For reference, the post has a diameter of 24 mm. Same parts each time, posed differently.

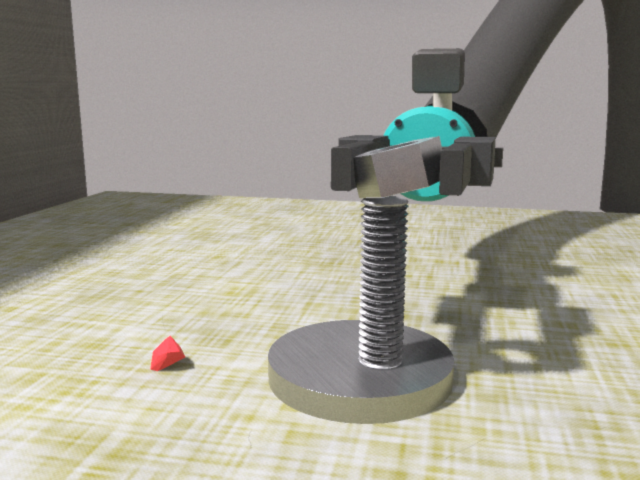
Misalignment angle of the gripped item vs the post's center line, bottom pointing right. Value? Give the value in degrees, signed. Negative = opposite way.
15
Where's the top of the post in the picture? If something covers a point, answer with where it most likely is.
(385, 199)
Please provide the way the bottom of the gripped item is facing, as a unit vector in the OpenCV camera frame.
[0.24, 0.96, 0.16]

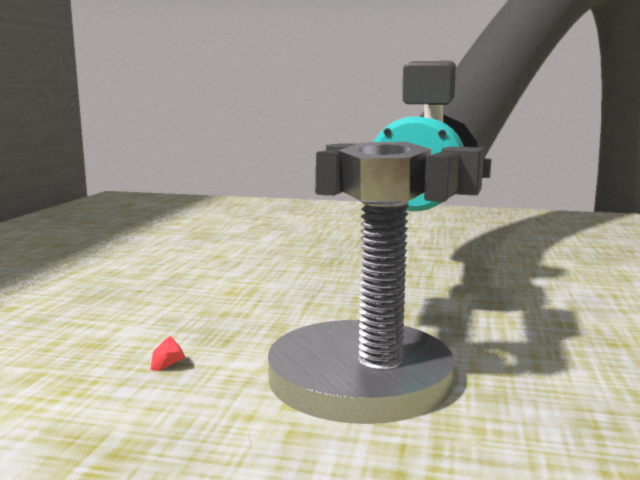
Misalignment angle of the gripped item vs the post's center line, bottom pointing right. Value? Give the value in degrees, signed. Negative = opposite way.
2
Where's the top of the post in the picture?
(385, 199)
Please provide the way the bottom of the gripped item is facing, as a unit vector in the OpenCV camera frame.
[0.03, 0.94, 0.33]

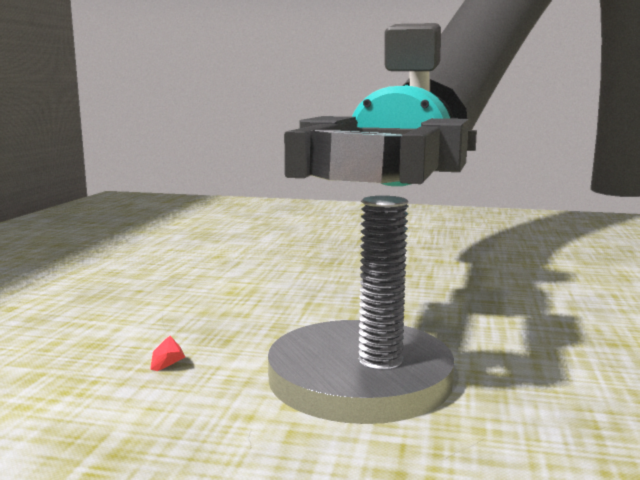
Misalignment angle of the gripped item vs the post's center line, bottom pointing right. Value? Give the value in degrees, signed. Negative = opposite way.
-2
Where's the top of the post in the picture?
(385, 199)
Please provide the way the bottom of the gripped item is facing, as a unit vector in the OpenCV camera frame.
[-0.05, 0.98, 0.19]

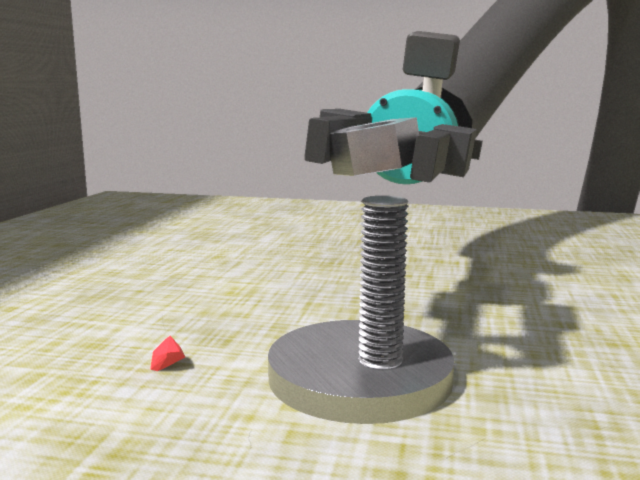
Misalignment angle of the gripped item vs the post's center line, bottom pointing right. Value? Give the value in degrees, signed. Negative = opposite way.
11
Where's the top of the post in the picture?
(385, 199)
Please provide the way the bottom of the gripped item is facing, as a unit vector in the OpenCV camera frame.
[0.18, 0.96, 0.22]

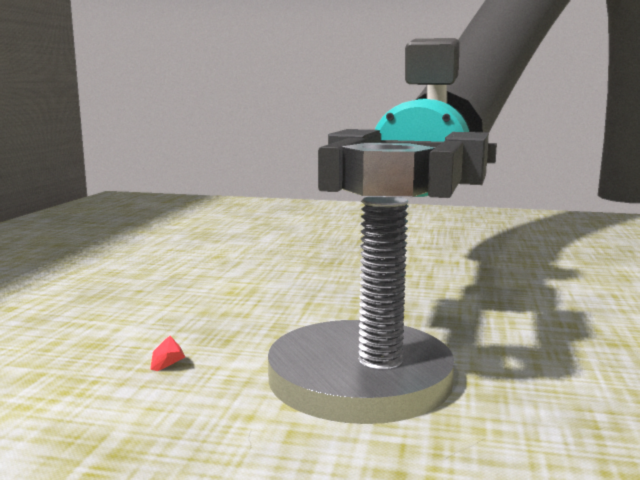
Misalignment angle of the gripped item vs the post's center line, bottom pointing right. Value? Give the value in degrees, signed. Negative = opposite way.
0
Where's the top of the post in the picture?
(385, 199)
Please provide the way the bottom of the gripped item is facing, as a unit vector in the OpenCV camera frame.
[-0.01, 0.97, 0.24]

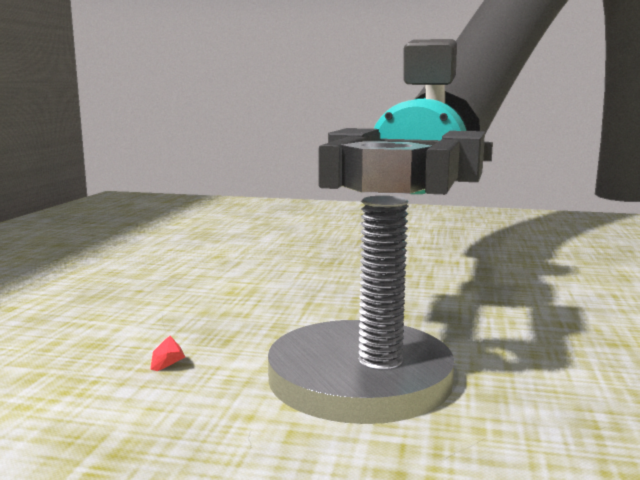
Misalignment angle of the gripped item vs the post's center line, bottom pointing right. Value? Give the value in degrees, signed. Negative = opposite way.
0
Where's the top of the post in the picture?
(385, 199)
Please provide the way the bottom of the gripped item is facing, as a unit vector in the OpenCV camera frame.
[-0.01, 0.97, 0.24]

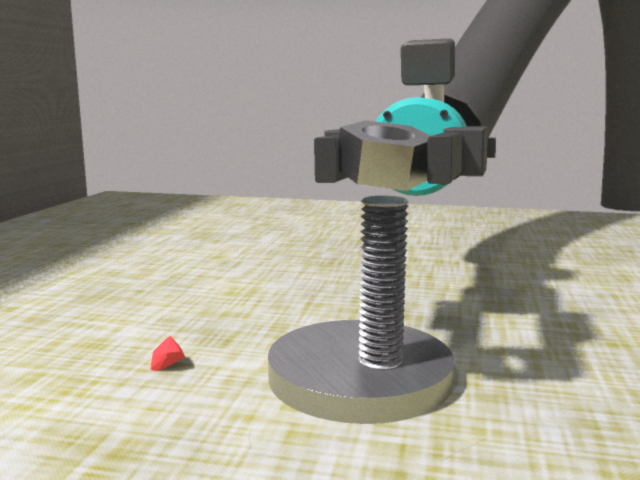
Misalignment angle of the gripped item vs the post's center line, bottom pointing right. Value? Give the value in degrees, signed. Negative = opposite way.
-6
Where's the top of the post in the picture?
(385, 199)
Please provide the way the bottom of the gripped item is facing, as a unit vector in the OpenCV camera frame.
[-0.10, 0.91, 0.40]

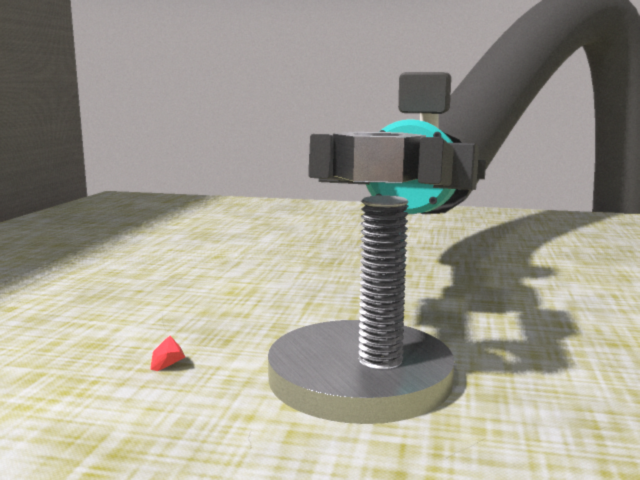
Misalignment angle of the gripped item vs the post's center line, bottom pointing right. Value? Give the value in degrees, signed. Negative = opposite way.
0
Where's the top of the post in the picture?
(385, 199)
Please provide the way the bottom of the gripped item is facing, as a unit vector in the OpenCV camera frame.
[-0.01, 0.97, 0.22]
